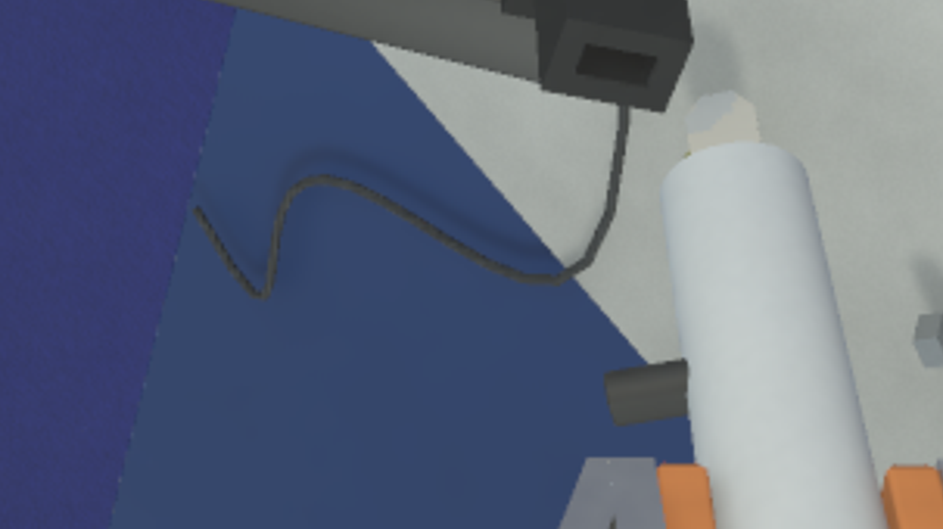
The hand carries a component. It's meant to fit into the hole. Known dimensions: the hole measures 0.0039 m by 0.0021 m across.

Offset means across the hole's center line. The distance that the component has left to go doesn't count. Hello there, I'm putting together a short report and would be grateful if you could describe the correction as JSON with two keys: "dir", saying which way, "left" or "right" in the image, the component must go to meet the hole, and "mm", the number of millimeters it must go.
{"dir": "left", "mm": 5}
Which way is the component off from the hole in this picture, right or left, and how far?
Right, 5 mm
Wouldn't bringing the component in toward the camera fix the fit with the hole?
Yes
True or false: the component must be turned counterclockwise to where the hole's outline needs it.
False
